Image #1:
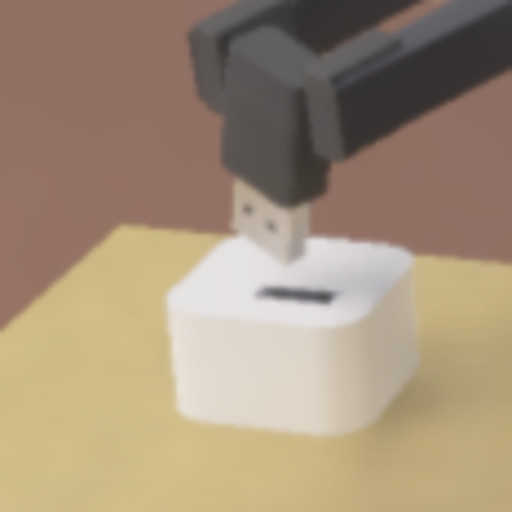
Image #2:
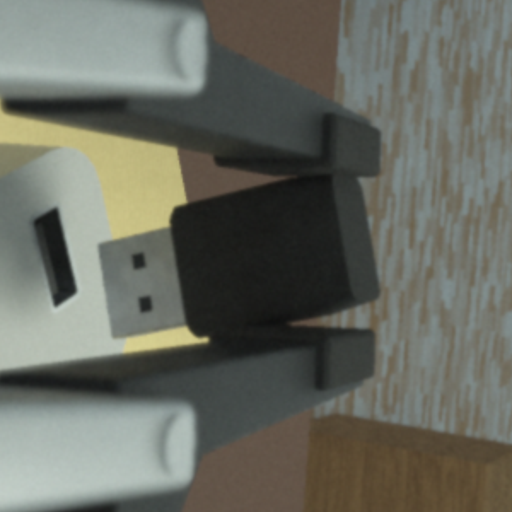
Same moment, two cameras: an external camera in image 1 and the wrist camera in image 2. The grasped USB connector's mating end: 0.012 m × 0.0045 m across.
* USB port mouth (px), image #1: (296, 295)
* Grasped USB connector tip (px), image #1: (268, 243)
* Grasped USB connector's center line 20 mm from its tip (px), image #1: (277, 133)
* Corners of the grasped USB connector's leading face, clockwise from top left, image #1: (231, 229), (252, 218), (306, 257), (285, 268)
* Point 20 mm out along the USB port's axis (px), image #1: (286, 170)
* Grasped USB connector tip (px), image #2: (113, 291)
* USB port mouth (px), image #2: (55, 257)
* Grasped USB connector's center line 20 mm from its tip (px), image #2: (254, 259)
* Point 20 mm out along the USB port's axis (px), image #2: (185, 273)
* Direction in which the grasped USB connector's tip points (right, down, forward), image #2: [-0.91, 0.20, 0.37]
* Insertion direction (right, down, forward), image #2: [-0.89, -0.09, 0.45]
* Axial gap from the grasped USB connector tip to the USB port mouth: 0.0081 m
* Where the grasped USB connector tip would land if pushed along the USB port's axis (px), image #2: (63, 284)
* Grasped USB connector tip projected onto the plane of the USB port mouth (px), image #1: (273, 293)
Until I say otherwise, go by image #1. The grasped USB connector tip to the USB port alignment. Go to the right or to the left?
Right
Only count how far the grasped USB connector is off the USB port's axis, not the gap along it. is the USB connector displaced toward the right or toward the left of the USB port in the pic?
toward the left
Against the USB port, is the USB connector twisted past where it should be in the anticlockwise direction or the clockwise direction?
clockwise
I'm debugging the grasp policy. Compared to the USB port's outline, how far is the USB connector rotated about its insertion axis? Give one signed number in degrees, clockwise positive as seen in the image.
25.5°
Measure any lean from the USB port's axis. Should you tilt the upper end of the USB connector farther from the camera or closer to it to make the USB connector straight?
farther
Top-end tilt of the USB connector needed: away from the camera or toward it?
The top end needs tilting 15.6° away from the camera.
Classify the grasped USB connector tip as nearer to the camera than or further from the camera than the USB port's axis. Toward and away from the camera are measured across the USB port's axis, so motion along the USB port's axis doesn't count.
Further
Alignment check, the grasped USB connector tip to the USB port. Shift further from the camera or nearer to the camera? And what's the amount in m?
0.0014 m nearer
